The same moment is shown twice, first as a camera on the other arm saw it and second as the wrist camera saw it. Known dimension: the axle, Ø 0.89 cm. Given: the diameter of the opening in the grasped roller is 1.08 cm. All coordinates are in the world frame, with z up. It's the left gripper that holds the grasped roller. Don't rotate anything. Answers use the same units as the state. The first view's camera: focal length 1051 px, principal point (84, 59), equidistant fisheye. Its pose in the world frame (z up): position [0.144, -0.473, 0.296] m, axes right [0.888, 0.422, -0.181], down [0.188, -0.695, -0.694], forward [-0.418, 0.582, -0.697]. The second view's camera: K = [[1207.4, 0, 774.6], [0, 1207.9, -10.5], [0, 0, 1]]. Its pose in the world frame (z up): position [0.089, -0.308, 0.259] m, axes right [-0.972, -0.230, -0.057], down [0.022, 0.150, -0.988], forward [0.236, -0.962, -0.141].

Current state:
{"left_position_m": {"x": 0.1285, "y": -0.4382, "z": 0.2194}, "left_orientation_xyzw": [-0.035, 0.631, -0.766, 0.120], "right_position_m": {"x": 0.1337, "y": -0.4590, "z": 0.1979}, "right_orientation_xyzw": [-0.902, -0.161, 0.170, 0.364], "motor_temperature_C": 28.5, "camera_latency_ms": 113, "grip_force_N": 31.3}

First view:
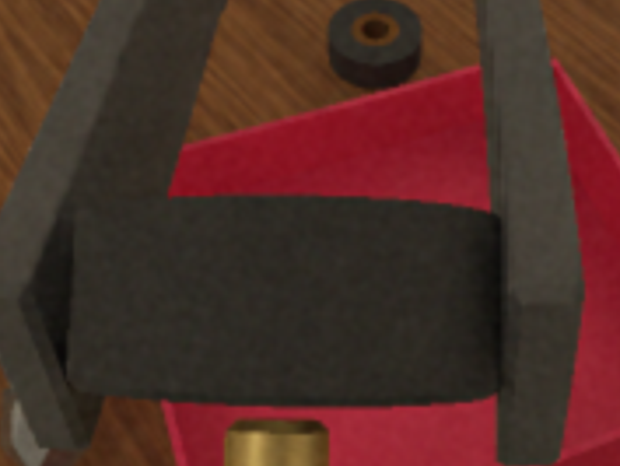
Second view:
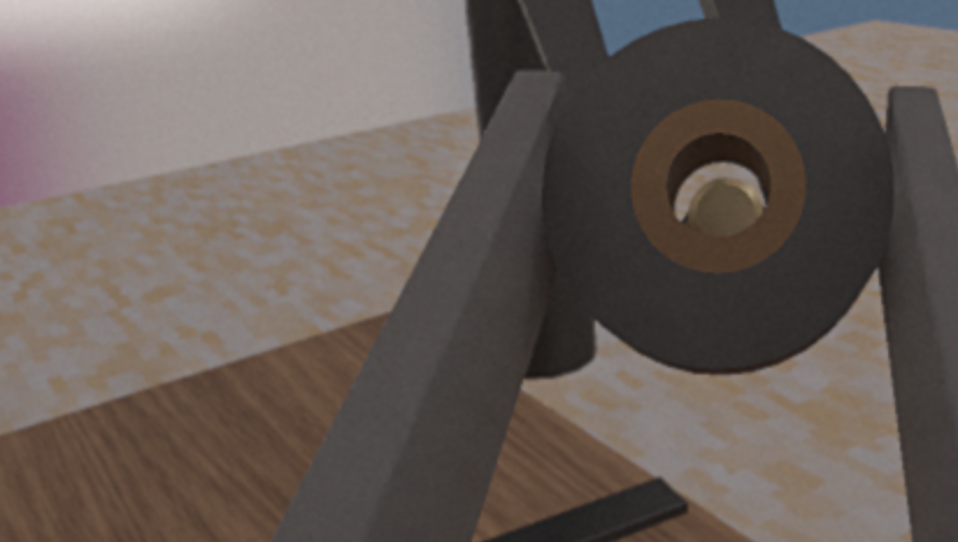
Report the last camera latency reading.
113 ms

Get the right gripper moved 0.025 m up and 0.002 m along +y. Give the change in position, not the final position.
{"x": 0.0000, "y": 0.0020, "z": 0.0250}
